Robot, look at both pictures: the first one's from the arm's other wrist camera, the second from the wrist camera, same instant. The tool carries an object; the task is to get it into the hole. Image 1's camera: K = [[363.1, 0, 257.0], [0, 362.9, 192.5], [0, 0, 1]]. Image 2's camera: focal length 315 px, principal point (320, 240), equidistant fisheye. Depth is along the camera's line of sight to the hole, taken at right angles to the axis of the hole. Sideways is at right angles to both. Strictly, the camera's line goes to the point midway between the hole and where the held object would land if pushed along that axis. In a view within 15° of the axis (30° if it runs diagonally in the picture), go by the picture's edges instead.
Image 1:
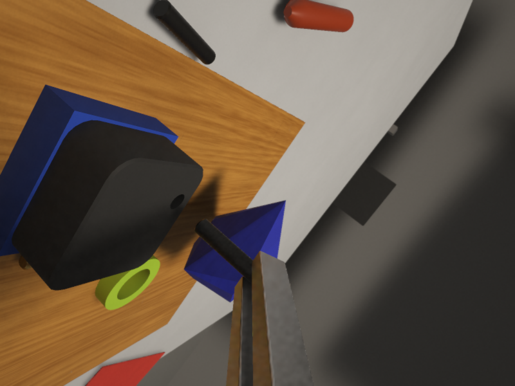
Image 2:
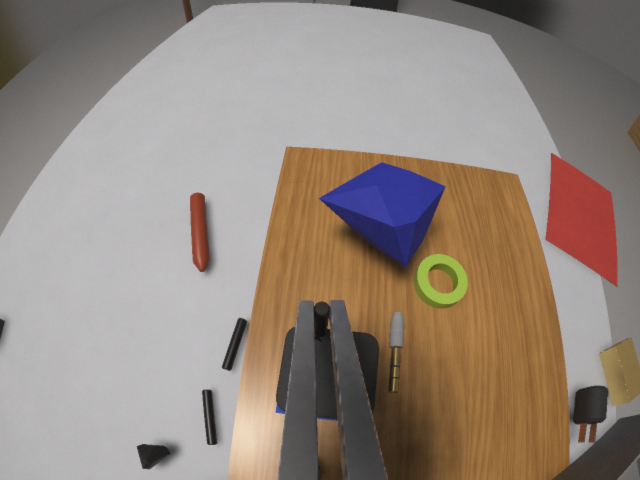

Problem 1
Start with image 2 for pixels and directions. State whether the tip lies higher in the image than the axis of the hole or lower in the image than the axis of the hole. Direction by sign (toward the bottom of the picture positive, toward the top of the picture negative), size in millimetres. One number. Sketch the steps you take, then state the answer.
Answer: Tip at (320, 331), hole at (315, 341)
Gap along the axis ≈ 11.5 mm
Pushed straight in, it lands at (320, 336)
Its miss has a component of 5.4 px toward the top of the picture
Scale that way ≈ 1.76 px/mm
Offset = 5.4 / 1.76 = 3.1 mm
Answer: -3.1

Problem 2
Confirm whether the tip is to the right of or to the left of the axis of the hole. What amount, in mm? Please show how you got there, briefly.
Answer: Tip at (320, 331), hole at (315, 341)
Gap along the axis ≈ 11.5 mm
Pushed straight in, it lands at (320, 336)
Its miss has a component of 5.0 px to the right
Scale that way ≈ 1.84 px/mm
Offset = 5.0 / 1.84 = 2.7 mm
Answer: 2.7 mm right

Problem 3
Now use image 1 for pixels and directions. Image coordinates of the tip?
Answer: (199, 224)

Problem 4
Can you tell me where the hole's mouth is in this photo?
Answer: (177, 201)

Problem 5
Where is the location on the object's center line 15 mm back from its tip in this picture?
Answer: (228, 250)

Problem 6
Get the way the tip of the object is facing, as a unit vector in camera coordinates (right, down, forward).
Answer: [-0.74, -0.60, 0.29]

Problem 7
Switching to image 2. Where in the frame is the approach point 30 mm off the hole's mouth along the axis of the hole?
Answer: (315, 327)

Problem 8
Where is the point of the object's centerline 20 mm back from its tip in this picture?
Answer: (321, 319)

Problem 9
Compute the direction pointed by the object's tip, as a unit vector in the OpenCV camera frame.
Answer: [-0.02, 0.52, 0.85]

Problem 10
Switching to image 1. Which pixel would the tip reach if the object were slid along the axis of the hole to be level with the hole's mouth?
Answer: (179, 206)
